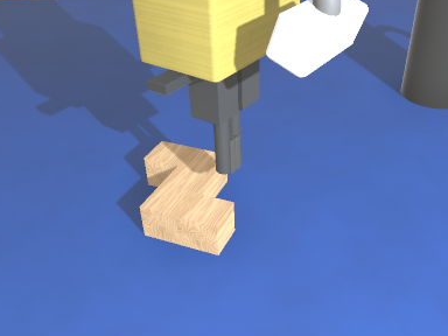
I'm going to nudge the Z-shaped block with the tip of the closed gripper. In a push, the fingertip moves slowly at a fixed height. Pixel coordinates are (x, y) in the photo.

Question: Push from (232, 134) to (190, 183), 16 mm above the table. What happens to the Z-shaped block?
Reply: It slides along with almost no turn.
